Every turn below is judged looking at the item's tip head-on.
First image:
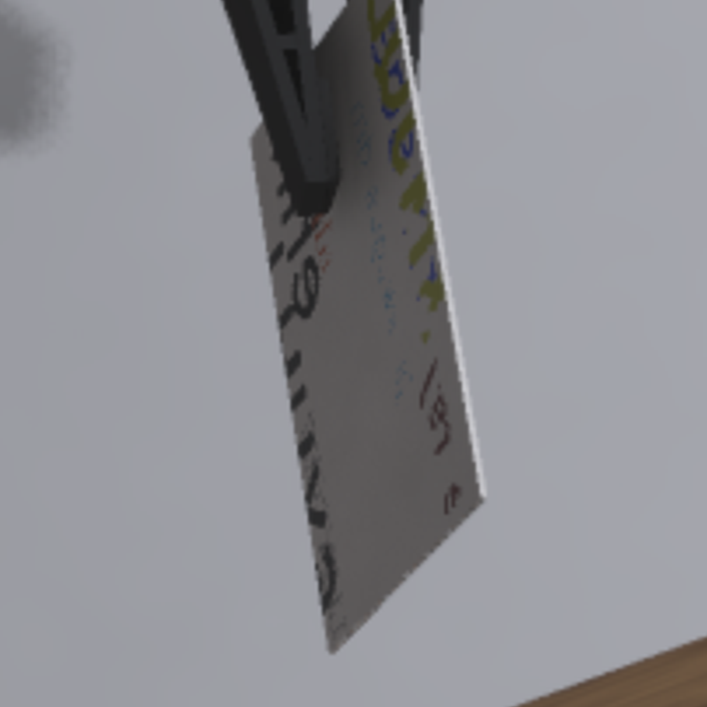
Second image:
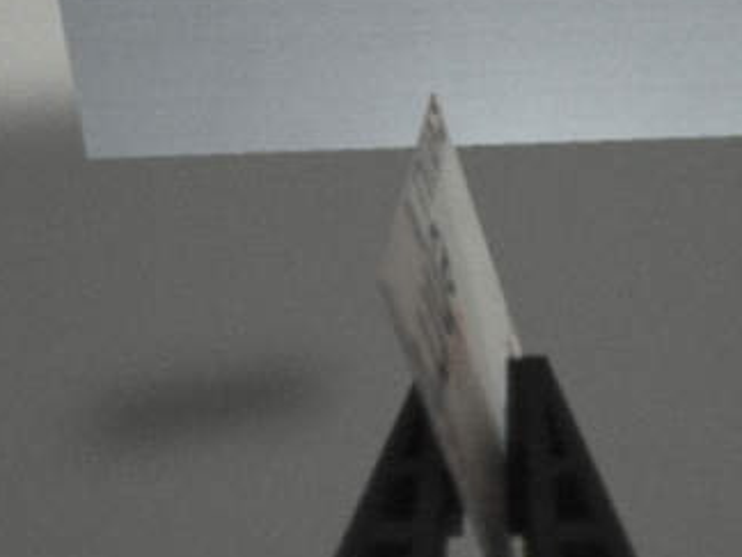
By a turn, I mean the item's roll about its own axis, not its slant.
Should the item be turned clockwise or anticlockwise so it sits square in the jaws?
anticlockwise
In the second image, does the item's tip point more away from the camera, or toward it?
away
